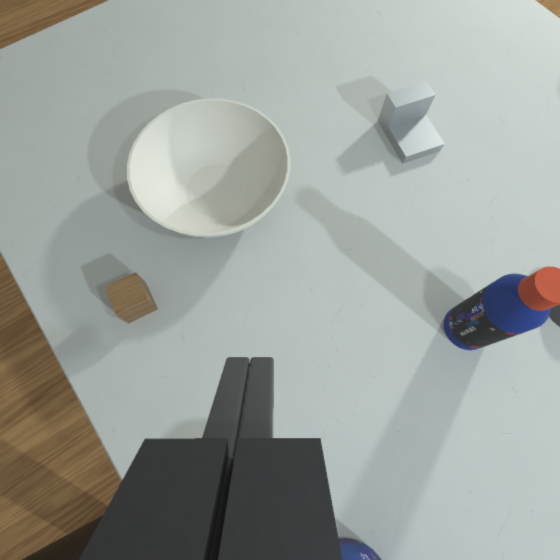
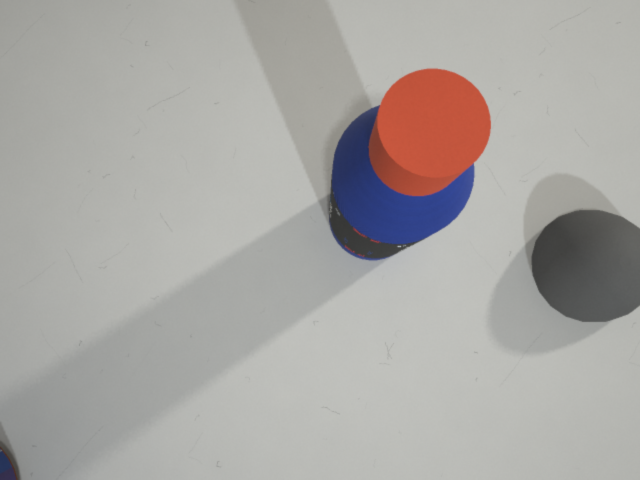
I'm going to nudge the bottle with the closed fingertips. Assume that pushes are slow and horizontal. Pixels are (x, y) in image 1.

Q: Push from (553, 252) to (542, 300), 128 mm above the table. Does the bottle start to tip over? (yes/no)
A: yes

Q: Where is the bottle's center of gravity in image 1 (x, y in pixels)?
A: (496, 312)
